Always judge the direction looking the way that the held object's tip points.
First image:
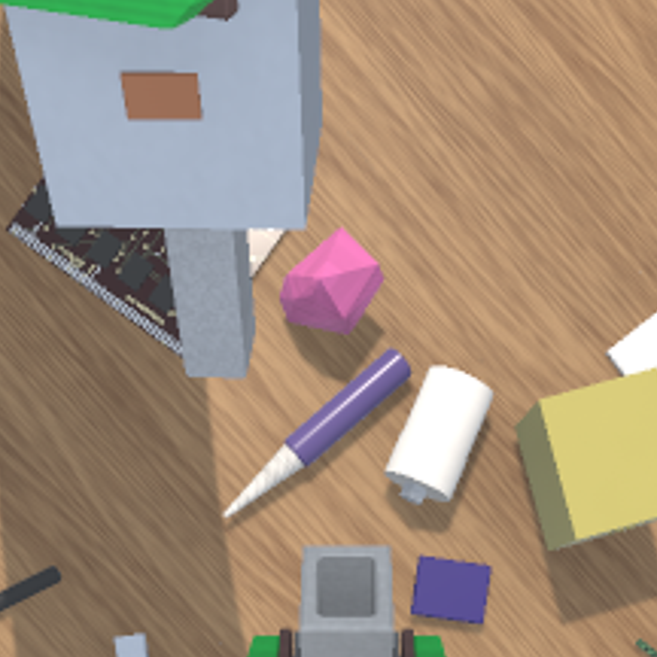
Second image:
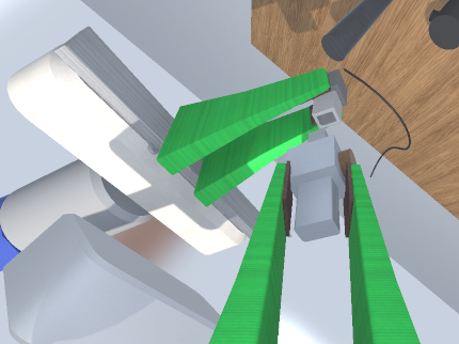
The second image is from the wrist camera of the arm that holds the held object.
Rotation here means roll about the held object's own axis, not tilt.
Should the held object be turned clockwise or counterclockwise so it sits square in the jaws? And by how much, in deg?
22.8° clockwise
